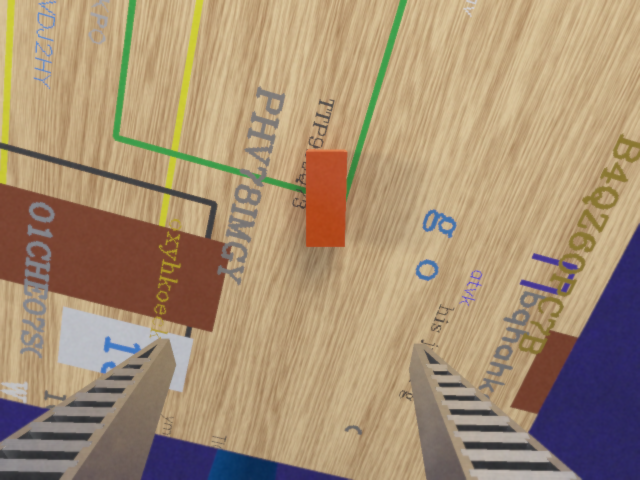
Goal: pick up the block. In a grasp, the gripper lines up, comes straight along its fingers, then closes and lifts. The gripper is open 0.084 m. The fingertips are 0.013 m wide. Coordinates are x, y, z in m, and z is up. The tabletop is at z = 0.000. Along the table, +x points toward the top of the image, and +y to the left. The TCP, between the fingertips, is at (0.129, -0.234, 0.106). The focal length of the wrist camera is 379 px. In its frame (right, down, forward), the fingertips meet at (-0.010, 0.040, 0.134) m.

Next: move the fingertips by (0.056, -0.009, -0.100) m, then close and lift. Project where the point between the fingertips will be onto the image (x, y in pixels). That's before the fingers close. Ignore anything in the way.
(320, 167)

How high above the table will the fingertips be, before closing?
0.006 m

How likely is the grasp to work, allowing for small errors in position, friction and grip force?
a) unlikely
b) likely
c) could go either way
b
